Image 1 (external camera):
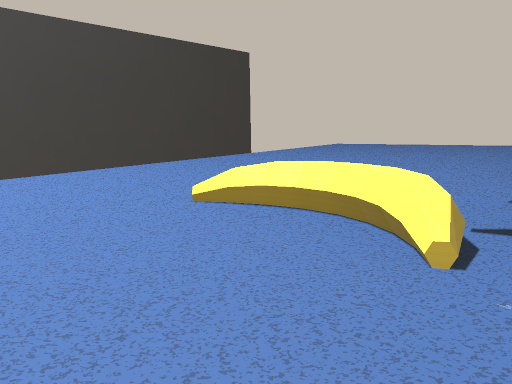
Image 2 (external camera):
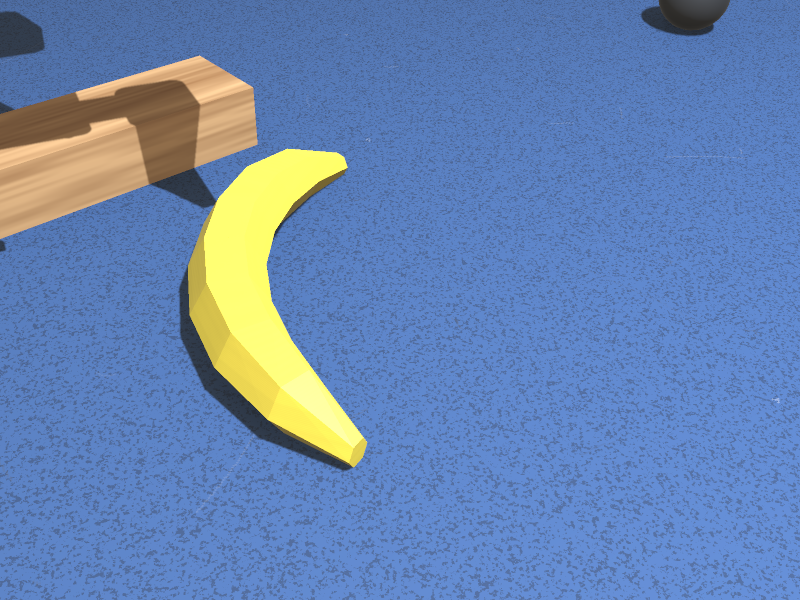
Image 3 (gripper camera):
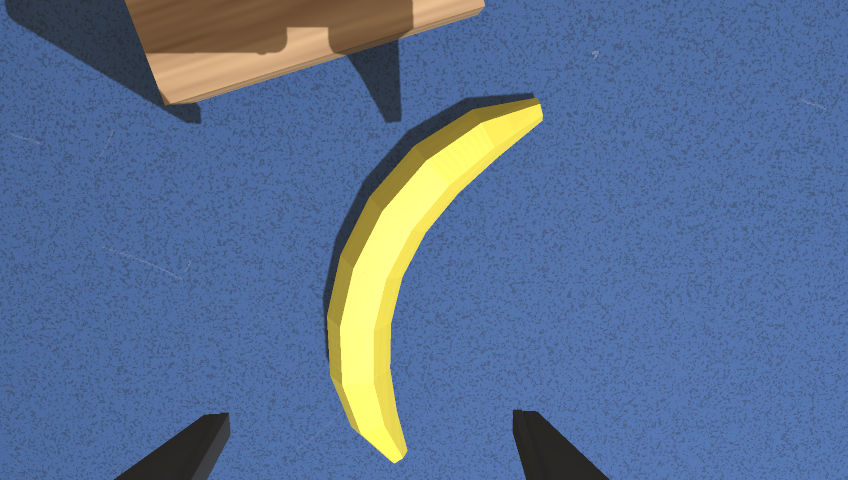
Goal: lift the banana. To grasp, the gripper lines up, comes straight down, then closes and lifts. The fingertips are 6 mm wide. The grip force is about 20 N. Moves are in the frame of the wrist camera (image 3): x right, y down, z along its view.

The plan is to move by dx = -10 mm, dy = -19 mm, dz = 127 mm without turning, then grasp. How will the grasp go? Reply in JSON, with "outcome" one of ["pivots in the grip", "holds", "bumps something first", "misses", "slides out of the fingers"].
{"outcome": "holds"}
